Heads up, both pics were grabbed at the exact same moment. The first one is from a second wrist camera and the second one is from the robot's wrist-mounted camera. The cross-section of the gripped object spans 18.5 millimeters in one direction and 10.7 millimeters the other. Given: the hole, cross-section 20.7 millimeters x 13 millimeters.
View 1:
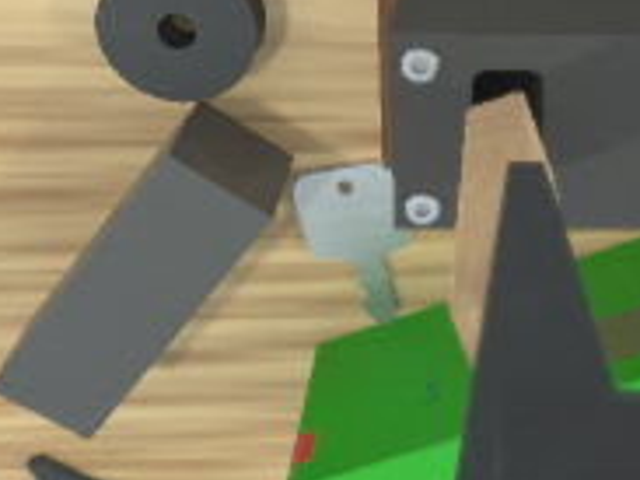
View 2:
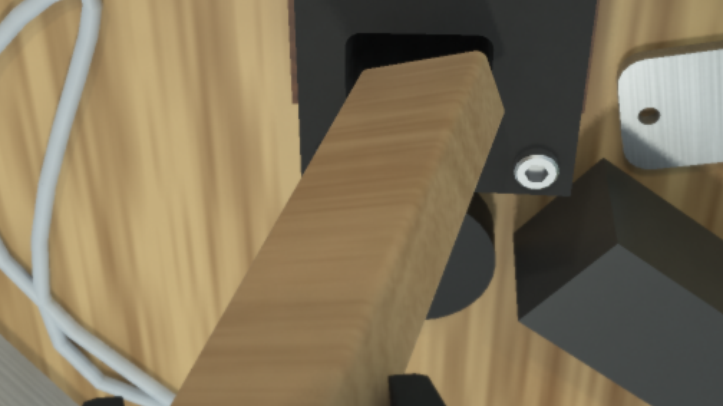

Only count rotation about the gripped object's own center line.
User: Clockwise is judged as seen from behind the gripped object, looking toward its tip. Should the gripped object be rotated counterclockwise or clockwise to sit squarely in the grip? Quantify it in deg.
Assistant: clockwise, 20°
